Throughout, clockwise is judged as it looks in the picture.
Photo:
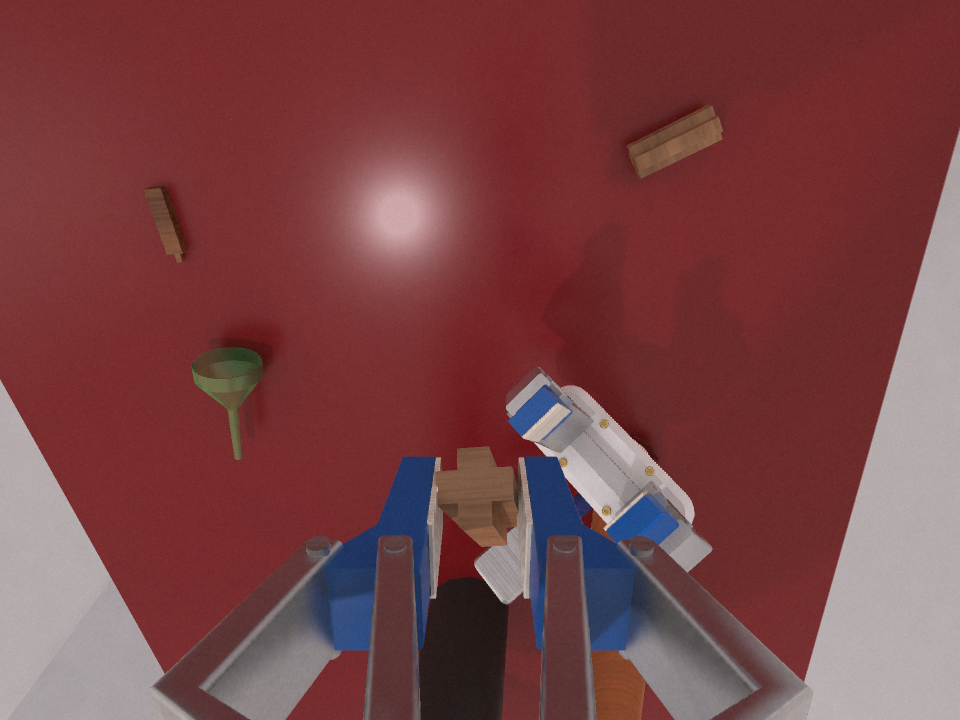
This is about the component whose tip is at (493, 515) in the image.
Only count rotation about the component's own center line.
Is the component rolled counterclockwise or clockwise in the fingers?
counterclockwise
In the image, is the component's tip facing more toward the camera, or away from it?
away
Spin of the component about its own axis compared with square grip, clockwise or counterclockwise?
counterclockwise
